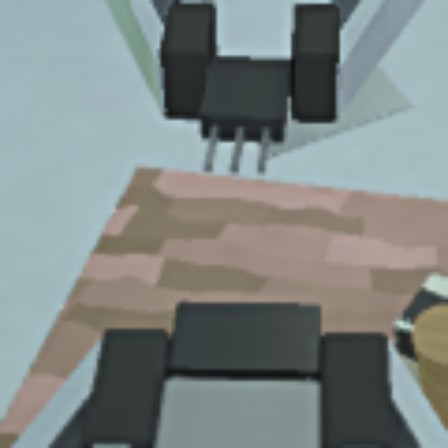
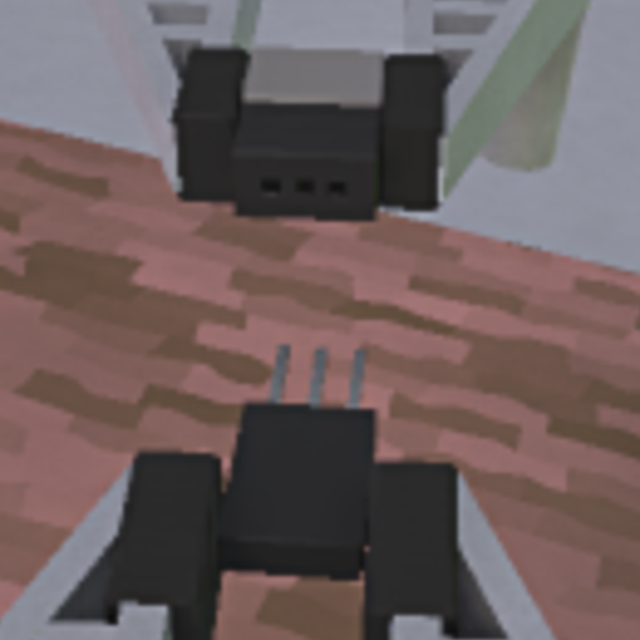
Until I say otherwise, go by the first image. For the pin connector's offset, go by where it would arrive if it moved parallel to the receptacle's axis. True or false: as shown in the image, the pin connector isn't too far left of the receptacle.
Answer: False
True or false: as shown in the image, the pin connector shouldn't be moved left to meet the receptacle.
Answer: True
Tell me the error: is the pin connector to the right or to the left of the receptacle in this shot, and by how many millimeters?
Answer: To the left, 3.6 millimeters
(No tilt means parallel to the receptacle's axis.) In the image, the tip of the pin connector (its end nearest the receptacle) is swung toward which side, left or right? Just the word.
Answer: left
